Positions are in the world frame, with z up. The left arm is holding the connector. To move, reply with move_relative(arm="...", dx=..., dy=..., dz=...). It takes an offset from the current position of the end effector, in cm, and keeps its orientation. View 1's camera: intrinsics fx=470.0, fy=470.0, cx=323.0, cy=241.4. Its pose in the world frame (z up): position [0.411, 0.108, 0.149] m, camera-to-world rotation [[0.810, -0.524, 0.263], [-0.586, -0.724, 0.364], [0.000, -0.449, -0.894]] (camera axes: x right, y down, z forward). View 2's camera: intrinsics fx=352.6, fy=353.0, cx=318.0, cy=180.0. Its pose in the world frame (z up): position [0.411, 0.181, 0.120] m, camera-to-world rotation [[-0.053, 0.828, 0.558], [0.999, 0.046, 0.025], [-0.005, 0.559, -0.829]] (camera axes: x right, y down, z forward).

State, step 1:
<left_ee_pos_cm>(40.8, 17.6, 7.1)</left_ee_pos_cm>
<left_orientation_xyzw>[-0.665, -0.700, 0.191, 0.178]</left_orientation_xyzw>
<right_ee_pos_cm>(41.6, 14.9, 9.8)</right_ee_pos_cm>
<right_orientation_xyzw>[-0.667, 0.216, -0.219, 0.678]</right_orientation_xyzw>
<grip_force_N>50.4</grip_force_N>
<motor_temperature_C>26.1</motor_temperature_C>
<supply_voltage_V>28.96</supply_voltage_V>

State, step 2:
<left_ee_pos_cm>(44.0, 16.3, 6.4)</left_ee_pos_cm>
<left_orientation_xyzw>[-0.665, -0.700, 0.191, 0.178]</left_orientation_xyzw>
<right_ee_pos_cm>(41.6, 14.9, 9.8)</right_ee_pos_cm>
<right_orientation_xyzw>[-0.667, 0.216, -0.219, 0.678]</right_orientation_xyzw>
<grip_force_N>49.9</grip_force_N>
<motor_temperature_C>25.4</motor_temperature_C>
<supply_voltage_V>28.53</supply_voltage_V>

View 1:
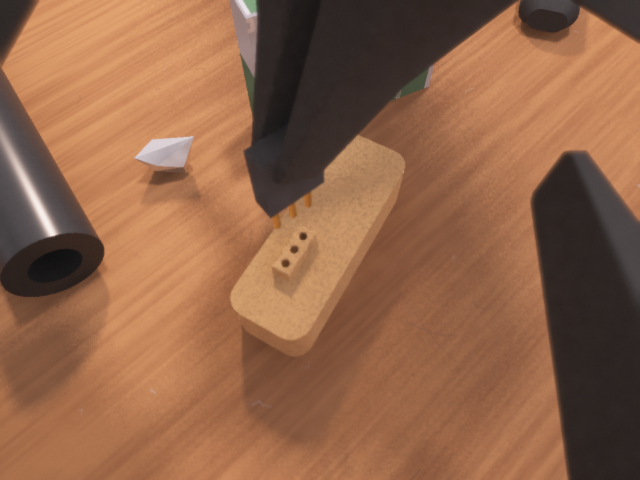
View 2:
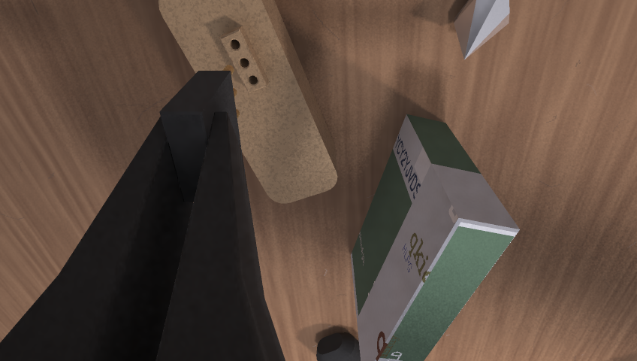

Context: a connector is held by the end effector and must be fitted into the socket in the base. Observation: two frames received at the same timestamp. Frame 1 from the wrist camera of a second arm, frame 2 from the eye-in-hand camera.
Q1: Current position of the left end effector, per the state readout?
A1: (44.0, 16.3, 6.4)

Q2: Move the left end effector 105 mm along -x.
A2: move_relative(arm="left", dx=-10.5, dy=0.0, dz=0.0)

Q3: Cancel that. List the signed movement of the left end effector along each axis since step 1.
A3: (3.2, -1.3, -0.7)
